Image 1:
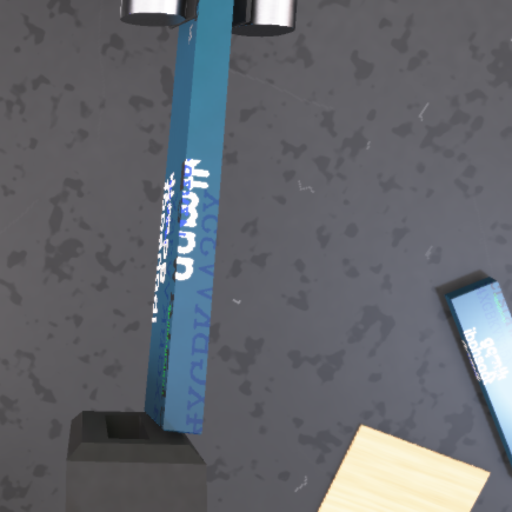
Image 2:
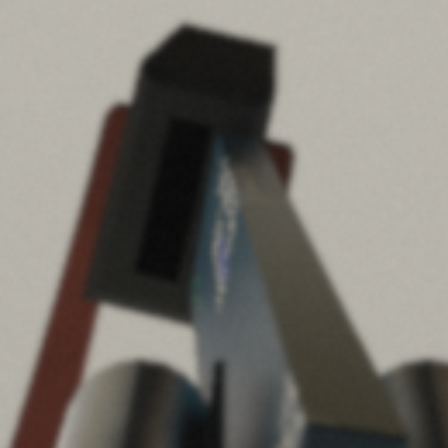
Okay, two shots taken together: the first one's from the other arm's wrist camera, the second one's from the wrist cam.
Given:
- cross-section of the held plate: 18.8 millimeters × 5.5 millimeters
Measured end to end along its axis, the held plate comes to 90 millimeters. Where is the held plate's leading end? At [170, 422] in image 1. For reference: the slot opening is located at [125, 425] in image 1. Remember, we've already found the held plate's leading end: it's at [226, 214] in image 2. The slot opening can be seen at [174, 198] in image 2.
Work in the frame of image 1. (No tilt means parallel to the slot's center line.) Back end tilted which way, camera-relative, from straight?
Away from the camera.

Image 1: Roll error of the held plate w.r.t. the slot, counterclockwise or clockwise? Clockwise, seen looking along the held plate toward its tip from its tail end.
Counterclockwise

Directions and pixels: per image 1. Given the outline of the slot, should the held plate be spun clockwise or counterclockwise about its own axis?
Clockwise

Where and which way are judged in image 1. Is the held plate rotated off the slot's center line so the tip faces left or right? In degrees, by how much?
Left, 5°
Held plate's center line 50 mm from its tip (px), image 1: [196, 113]
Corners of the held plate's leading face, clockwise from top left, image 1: [144, 411], [176, 415], [201, 435], [162, 430]
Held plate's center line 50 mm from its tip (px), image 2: [259, 354]
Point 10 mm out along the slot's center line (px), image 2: [166, 218]
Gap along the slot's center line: 0.7 mm
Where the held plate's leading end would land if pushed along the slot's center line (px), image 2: [226, 213]
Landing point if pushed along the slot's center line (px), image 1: [170, 427]
